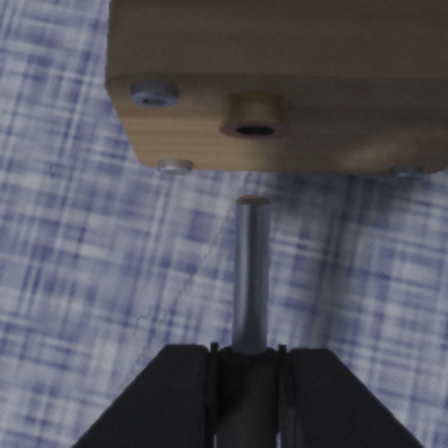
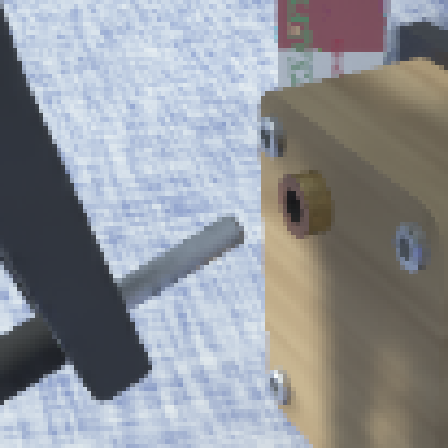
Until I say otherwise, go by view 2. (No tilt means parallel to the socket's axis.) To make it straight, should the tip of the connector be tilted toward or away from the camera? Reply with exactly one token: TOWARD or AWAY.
AWAY
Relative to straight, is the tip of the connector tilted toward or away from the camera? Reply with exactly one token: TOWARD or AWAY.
TOWARD
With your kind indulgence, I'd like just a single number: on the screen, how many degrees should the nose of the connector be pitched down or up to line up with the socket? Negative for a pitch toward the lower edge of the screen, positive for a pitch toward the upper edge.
-16°
